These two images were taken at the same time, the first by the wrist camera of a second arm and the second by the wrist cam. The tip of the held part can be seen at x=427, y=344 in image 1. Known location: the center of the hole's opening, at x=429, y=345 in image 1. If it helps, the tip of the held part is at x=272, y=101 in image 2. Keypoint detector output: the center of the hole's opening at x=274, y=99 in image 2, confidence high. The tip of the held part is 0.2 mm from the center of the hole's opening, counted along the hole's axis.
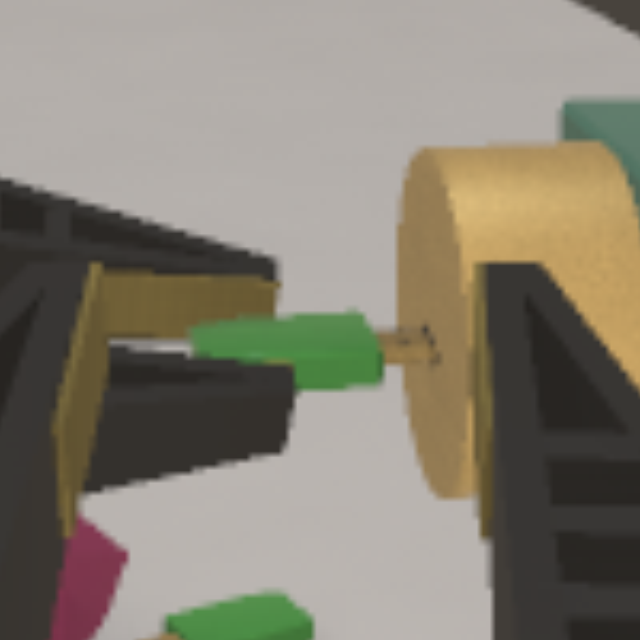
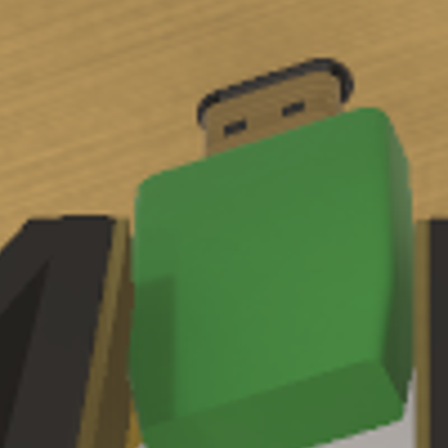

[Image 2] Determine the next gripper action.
It's lined up and straight, so guide it straight in.
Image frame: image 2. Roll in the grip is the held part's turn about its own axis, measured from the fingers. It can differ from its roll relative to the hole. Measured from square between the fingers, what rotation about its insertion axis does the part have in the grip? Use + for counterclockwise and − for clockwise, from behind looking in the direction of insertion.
20°
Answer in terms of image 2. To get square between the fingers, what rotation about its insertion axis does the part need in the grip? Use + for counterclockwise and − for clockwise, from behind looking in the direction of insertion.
-20°
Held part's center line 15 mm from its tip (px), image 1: x=307, y=351
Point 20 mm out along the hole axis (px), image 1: x=268, y=354
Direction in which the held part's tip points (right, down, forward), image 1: [0.98, -0.05, 0.19]
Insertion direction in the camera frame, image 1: [0.98, -0.05, 0.19]
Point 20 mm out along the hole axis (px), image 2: x=275, y=314
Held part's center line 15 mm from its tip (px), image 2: x=272, y=259
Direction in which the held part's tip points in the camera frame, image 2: [-0.05, -0.59, 0.81]
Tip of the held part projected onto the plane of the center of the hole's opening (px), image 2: x=272, y=100
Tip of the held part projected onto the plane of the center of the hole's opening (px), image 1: x=428, y=344
